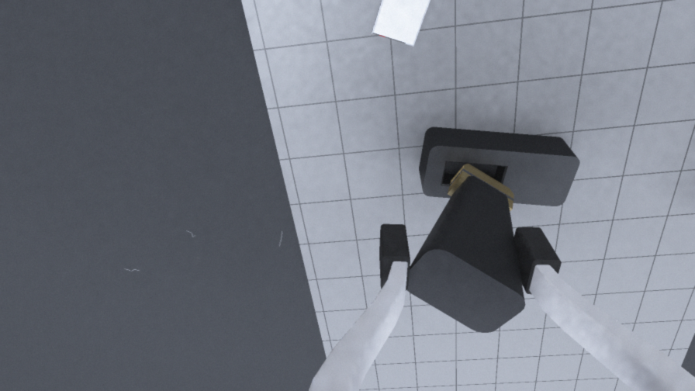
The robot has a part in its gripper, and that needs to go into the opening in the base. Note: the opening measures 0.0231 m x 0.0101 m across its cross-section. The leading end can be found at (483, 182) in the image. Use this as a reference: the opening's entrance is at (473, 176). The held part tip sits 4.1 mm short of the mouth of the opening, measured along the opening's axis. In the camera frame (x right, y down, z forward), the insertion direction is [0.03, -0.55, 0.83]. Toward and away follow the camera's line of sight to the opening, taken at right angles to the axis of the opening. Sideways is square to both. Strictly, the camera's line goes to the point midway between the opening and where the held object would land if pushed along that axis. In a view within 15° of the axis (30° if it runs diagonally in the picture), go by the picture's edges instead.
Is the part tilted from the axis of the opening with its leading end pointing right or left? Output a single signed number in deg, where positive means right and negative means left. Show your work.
Leading end at (483, 182)
50 mm back along its center line: (465, 273)
If it were straight, that would be at (517, 270)
The difference has a component of 50.1 px left
At about 3.39 px/mm, that's 50.1 / 3.39 = 14.8 mm
Its tail end leans asin(14.8 / 50) = 17° that way, so its leading end points right
Answer: 17
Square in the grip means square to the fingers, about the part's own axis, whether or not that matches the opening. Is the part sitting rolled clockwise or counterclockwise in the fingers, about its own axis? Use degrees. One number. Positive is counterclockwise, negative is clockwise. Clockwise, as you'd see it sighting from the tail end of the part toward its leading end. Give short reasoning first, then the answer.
Across its leading end, its midline runs from (462, 170) to (503, 194)
Square in the fingers, that would run from (459, 178) to (507, 187)
So it's rolled about 25° clockwise
Answer: -25
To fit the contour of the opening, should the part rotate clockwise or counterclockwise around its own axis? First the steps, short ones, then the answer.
Across its leading end, its midline runs from (462, 170) to (503, 194)
Matched to the opening, that would run from (459, 176) to (507, 188)
So it's rolled about 22° clockwise
Answer: Counterclockwise
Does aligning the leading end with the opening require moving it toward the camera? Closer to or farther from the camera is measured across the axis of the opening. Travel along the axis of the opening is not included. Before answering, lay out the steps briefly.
Leading end at (483, 182), opening at (473, 176)
Gap along the axis ≈ 4.1 mm
Pushed straight in, it lands at (481, 177)
Its miss has a component of 3.6 px away from the camera
Scale that way ≈ 2.13 px/mm
Offset = 3.6 / 2.13 = 1.7 mm
Answer: Yes
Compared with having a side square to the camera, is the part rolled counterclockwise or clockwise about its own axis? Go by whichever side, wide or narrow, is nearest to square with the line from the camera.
Clockwise
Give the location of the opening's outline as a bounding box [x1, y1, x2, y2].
[442, 162, 506, 189]
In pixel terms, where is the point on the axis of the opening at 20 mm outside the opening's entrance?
(484, 204)
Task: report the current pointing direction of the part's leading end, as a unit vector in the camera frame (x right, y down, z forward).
[0.32, -0.58, 0.74]
